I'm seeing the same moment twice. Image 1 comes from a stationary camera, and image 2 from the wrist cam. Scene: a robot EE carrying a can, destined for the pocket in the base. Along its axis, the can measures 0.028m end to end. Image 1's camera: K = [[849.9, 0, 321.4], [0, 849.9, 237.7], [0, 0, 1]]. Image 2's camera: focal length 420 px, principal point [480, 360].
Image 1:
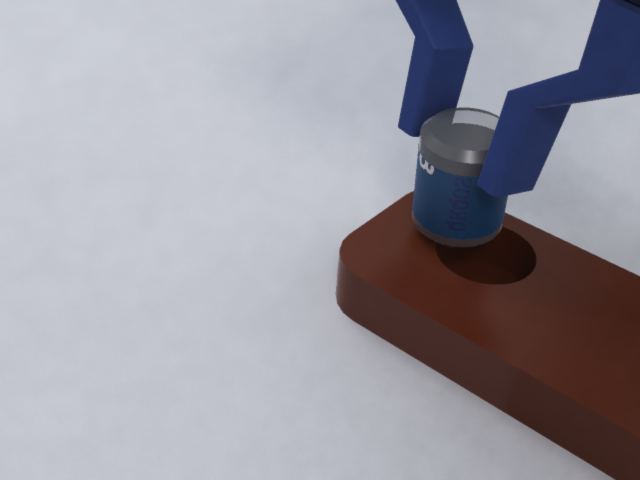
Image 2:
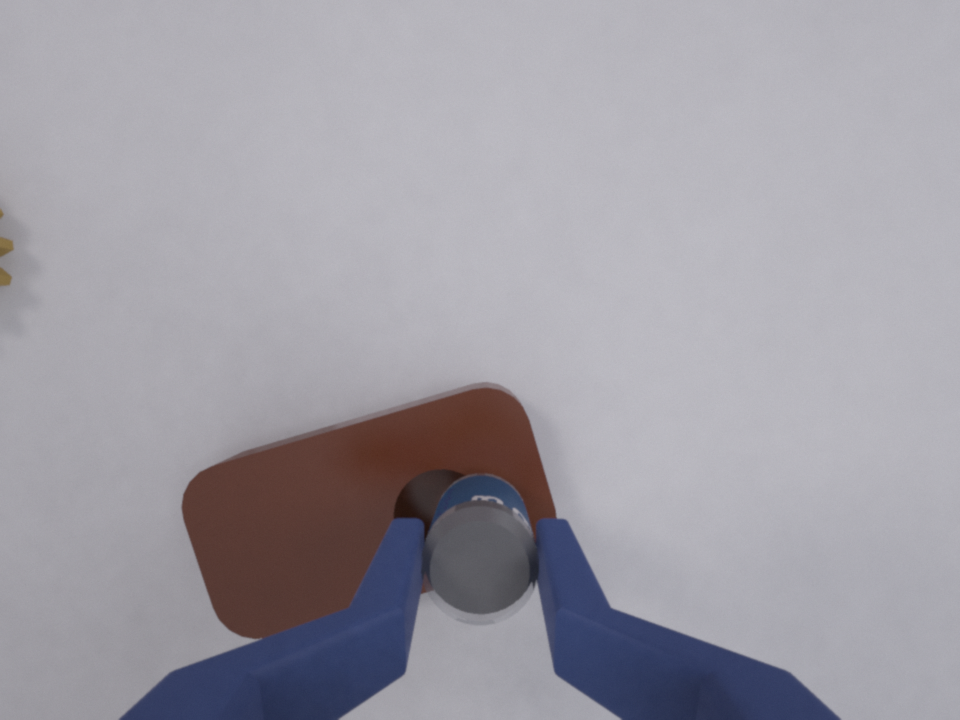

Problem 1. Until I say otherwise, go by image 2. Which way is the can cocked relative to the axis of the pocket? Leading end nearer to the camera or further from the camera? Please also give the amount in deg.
Further, 3.4 degrees
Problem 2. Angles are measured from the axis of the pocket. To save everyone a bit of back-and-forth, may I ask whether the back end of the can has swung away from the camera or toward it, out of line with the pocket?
Toward
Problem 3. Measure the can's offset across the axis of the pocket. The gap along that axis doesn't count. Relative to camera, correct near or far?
Far
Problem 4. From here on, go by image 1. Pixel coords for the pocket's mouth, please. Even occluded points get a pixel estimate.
[485, 251]
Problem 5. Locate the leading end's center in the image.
[456, 223]
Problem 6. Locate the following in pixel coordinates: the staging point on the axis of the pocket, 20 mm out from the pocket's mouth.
[500, 183]
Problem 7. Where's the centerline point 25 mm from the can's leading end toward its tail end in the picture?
[468, 139]
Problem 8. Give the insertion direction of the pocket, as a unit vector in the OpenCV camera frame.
[-0.05, 0.79, 0.61]
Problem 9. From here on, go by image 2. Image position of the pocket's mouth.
[441, 516]
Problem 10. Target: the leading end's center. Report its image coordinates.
[481, 515]
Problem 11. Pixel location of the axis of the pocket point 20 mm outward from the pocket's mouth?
[432, 557]
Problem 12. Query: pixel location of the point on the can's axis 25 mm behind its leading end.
[479, 563]
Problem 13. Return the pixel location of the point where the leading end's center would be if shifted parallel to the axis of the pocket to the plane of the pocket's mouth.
[481, 512]
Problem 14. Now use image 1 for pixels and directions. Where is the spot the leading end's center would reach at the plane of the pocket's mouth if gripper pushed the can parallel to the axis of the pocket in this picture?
[454, 231]
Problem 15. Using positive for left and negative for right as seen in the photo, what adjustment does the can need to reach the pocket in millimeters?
-8.4 mm
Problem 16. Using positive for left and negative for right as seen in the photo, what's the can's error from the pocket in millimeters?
+8.4 mm
